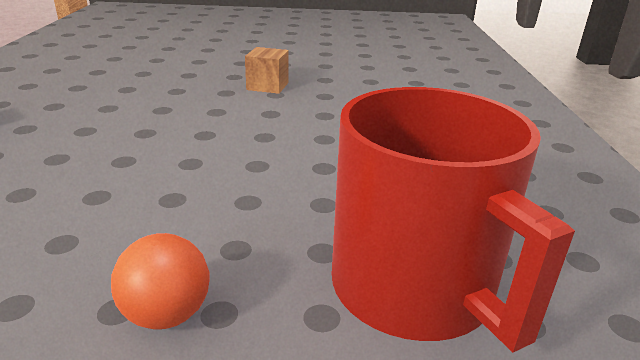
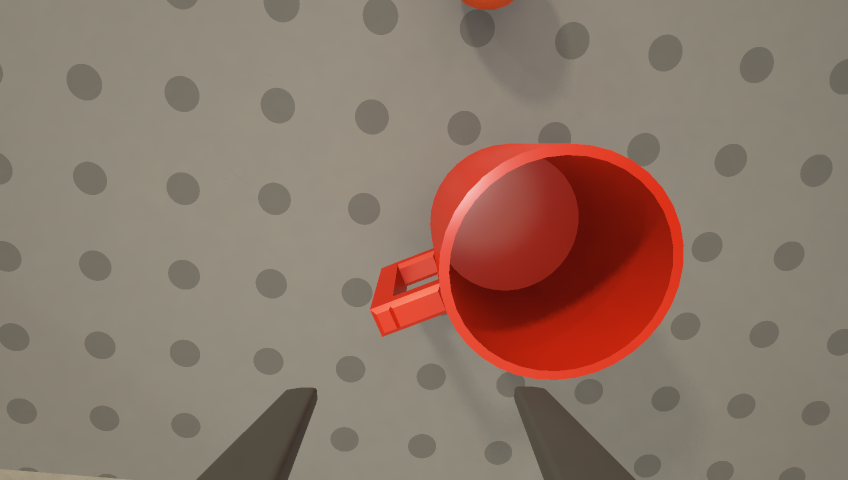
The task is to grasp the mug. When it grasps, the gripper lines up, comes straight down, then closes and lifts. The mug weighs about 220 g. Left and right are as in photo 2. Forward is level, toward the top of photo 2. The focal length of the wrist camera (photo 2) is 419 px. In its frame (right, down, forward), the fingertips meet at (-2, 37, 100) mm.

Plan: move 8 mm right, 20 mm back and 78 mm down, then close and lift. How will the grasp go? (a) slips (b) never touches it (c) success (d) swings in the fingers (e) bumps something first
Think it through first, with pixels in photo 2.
Open fingertips: (379, 328) and (488, 328)
Their height above the table: 54 mm
Way in: a finger hits the mug at (518, 366).
Answer: e
